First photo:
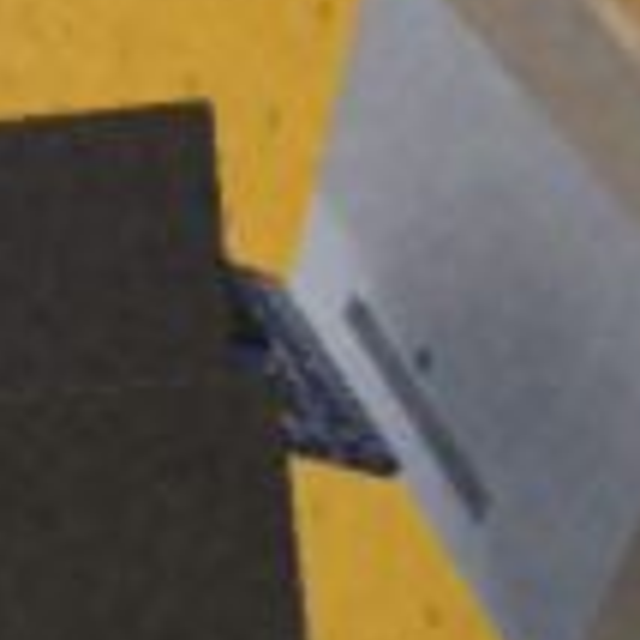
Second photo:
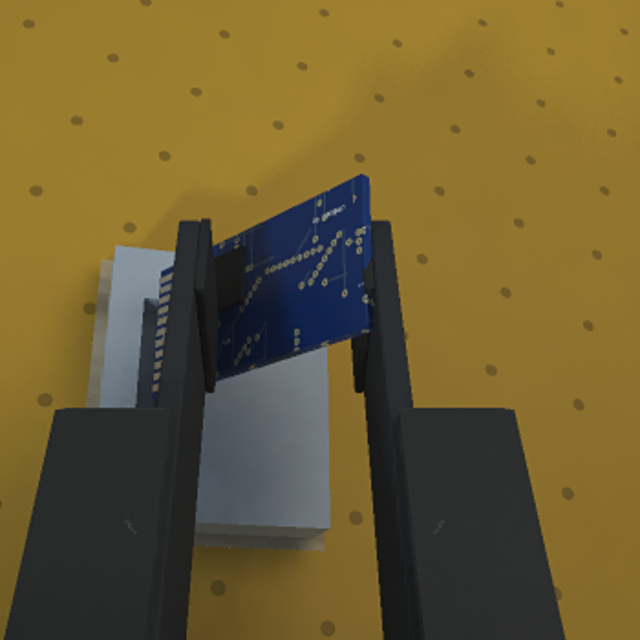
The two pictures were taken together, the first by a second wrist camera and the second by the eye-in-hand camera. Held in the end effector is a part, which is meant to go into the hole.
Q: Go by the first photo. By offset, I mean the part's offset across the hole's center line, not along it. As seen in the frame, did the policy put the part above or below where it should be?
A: Above
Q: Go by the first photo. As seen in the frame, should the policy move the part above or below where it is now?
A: Below
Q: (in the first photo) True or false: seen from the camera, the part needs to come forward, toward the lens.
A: True
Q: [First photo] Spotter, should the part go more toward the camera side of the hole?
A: Yes
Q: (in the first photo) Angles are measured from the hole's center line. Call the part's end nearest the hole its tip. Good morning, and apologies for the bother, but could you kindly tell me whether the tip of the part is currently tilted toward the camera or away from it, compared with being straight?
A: Away
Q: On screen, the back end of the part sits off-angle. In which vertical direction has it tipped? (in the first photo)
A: Up
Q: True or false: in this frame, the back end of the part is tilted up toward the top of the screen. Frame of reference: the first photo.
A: True
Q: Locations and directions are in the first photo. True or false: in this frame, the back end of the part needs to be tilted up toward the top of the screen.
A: False
